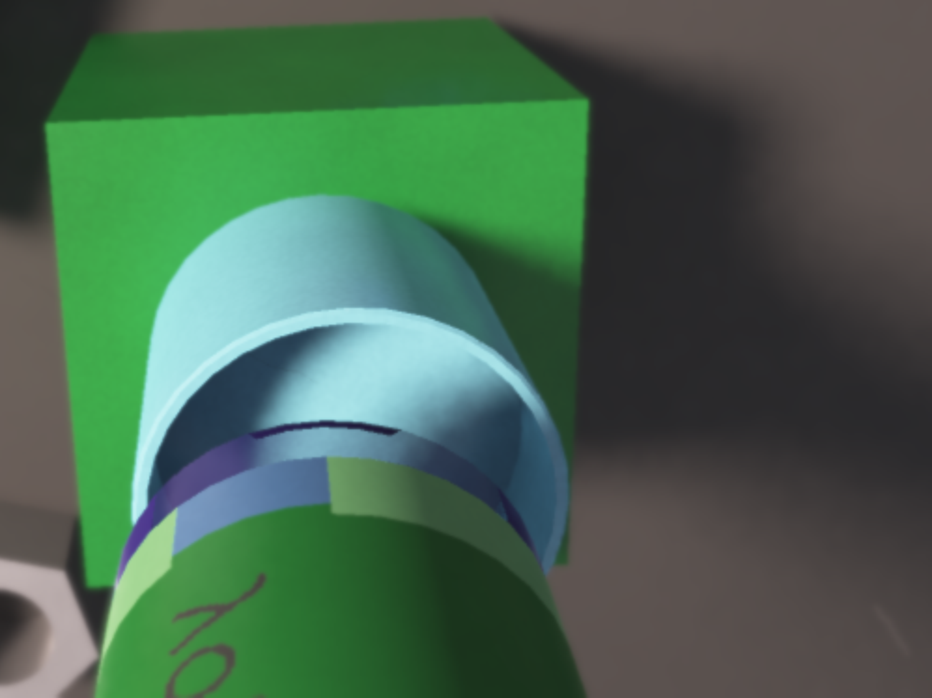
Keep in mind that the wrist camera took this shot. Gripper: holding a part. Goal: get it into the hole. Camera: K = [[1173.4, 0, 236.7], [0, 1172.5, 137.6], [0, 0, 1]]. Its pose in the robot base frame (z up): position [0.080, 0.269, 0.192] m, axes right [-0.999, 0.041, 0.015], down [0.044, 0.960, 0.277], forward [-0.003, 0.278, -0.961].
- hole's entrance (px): (351, 510)
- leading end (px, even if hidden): (327, 591)
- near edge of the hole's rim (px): (322, 325)
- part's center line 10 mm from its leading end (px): (333, 672)
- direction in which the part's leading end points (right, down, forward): [0.02, -0.31, 0.95]
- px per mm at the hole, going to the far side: 8.7
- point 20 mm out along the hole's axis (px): (377, 649)
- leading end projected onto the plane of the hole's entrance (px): (317, 519)

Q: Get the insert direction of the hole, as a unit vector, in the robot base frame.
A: [0.00, 0.00, -1.00]

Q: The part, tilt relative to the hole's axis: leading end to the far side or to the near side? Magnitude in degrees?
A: 2 degrees to the near side

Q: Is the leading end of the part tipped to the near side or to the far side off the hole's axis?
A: near side

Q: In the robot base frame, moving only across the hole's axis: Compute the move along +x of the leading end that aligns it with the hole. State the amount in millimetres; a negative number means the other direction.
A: -3.5

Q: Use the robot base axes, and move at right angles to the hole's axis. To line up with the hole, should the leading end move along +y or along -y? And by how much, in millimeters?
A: 0.8 mm -y

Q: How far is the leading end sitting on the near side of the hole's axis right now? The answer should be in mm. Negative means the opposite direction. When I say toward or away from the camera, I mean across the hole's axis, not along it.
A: -0.4

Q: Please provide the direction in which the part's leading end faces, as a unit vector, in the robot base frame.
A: [-0.04, -0.04, -1.00]

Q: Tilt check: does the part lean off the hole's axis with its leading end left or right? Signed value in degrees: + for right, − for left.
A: 2

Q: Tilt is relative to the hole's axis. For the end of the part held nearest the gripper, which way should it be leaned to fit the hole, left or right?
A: right
